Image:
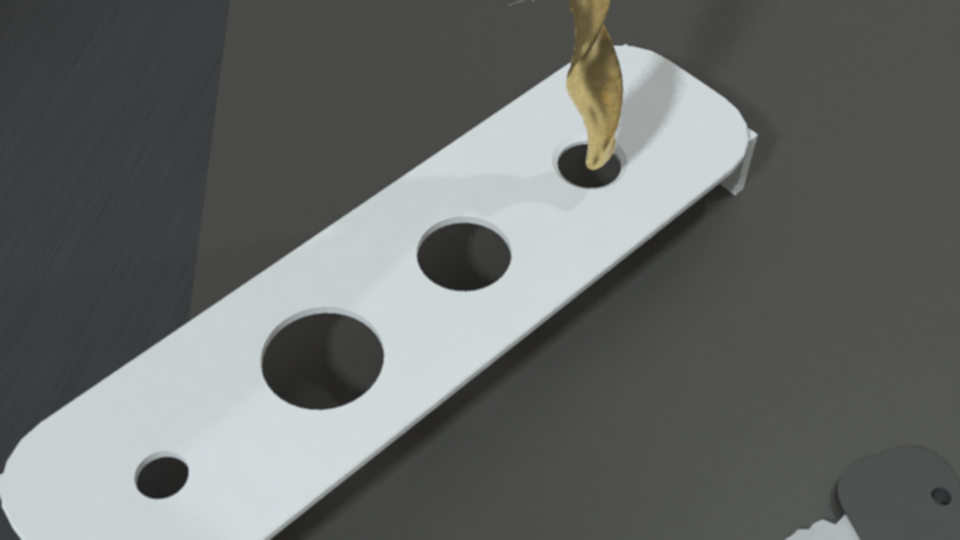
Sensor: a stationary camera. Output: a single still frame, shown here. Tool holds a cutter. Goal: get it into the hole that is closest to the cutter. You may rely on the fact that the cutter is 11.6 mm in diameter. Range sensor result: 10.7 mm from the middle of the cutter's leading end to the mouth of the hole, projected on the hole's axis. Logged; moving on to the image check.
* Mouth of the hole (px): [589, 161]
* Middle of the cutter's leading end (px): [601, 151]
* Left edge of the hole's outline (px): [557, 157]
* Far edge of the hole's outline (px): [592, 137]
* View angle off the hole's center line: 42°
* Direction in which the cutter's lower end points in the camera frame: [0.15, 0.67, 0.73]
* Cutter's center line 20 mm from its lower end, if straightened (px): [609, 83]
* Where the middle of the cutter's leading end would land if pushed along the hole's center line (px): [596, 184]
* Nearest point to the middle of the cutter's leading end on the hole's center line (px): [593, 127]
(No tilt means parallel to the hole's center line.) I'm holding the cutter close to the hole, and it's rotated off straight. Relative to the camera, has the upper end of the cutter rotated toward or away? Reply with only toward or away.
away
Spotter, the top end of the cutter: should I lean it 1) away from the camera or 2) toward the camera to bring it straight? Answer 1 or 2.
2
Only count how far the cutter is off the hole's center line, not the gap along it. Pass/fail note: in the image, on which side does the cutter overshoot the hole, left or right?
Right
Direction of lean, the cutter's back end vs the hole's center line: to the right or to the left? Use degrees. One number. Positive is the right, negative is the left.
-9
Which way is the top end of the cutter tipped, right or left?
It's tipped left.
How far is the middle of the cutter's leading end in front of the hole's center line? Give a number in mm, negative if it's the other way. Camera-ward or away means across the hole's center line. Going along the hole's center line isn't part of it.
6.7
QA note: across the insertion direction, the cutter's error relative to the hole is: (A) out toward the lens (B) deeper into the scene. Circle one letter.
A
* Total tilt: 10°
